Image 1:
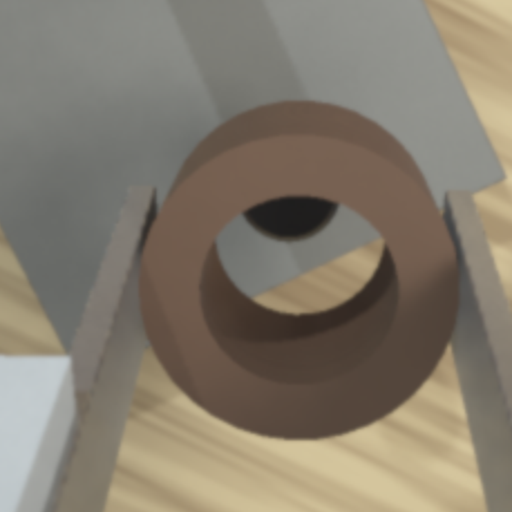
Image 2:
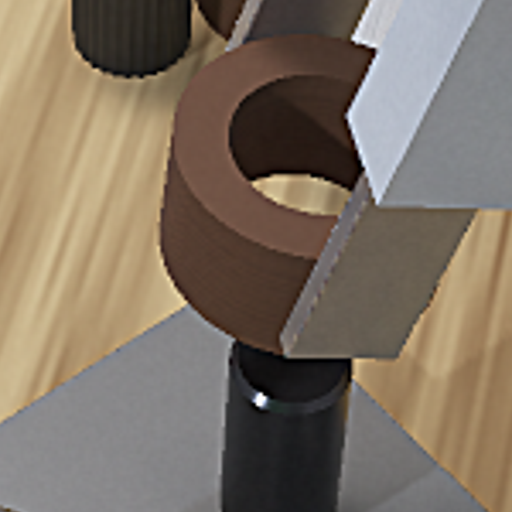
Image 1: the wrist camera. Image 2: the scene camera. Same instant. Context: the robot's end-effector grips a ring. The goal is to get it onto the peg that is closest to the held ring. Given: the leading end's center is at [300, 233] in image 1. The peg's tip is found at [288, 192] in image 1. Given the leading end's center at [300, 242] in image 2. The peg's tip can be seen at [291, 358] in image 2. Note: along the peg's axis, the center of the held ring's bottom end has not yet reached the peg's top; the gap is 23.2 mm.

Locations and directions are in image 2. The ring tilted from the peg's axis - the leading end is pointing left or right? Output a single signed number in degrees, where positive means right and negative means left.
-4
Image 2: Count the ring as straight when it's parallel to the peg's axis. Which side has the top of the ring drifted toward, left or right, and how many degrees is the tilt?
Right, 4°
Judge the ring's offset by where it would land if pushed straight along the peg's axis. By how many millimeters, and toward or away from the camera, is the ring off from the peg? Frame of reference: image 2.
1.9 mm away from the camera.
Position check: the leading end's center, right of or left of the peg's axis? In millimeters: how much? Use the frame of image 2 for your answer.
Left, 0.3 mm
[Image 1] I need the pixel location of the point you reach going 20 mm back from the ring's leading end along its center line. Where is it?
[299, 290]
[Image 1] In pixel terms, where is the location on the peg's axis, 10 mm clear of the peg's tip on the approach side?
[287, 207]
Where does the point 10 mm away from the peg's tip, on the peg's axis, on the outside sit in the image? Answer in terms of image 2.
[295, 314]
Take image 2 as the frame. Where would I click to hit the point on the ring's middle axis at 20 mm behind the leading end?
[319, 145]
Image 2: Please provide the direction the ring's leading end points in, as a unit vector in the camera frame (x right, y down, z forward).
[-0.07, 0.72, 0.69]
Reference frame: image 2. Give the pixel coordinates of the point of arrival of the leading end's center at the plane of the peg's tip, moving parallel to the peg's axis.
[290, 346]
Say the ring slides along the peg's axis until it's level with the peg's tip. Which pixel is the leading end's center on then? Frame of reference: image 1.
[300, 194]
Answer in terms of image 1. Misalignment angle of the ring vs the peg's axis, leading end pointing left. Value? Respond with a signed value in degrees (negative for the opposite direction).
0
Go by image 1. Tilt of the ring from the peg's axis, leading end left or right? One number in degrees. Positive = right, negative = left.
0
